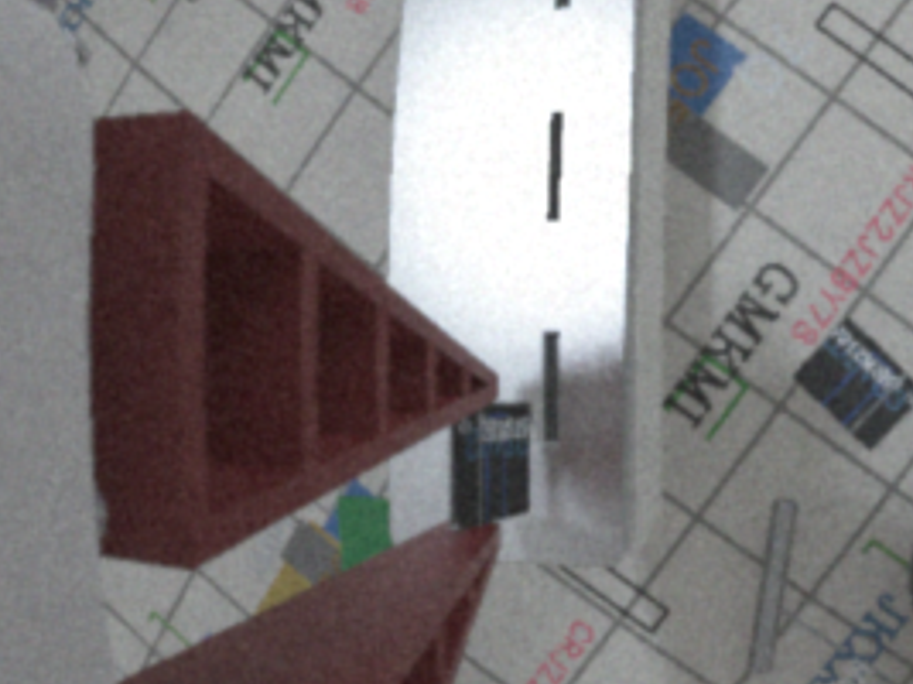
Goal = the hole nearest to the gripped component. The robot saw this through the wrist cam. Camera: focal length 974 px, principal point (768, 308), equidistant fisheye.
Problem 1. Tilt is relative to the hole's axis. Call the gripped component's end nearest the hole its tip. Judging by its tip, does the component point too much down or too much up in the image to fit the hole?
down
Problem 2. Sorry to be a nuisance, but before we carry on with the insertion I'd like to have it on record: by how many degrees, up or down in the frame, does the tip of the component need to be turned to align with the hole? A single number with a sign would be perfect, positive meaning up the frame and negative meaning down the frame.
+5°
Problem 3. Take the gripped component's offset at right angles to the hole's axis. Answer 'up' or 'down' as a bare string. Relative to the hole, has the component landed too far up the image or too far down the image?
down
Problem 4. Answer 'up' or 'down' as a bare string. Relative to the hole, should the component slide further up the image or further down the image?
up
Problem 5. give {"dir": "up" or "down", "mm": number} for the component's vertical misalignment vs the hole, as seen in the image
{"dir": "down", "mm": 14.0}
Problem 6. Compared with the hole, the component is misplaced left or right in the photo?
Left
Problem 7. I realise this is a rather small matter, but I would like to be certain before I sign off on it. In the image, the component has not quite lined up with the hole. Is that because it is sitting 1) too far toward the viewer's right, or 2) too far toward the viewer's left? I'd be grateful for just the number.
2
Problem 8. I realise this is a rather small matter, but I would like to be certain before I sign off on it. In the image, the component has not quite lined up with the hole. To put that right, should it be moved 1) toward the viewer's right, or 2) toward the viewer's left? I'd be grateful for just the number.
1
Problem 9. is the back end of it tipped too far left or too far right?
left
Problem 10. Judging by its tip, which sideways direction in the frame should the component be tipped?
Left
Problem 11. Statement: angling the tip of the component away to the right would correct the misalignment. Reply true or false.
false
